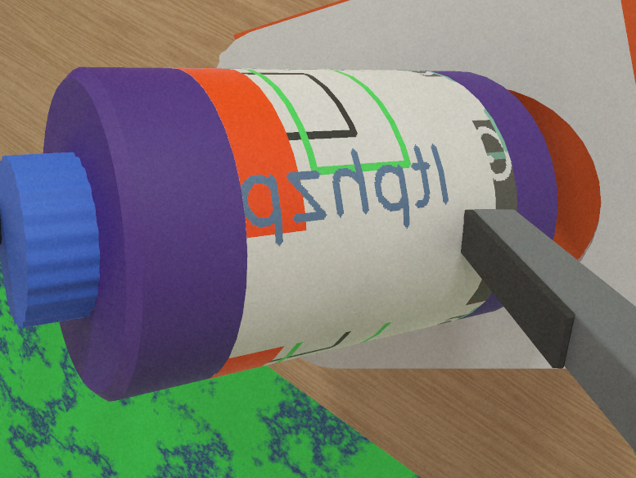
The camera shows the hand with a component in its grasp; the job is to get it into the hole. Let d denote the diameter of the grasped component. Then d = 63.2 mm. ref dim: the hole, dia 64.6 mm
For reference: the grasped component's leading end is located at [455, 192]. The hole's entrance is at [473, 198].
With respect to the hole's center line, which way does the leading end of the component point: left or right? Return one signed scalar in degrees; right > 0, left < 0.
32
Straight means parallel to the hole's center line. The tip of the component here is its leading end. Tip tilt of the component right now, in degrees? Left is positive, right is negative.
-32°
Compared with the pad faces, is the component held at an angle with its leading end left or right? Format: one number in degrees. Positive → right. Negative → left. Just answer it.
63
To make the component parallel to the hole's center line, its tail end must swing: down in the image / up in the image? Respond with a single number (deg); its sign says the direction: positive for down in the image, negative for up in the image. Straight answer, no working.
3
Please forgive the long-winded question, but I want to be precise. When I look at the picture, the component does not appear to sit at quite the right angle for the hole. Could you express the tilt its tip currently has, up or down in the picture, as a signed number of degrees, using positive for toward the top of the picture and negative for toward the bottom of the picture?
-3°
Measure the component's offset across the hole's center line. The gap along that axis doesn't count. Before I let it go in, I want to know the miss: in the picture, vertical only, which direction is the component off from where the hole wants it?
Up
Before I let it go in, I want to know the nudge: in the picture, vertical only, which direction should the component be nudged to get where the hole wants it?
Down
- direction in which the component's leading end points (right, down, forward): [0.88, -0.07, 0.47]
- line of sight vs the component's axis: 44 degrees
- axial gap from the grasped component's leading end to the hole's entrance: 17.7 mm
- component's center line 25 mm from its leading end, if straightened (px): [431, 219]
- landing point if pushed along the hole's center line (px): [468, 177]
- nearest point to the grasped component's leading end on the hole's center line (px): [460, 215]
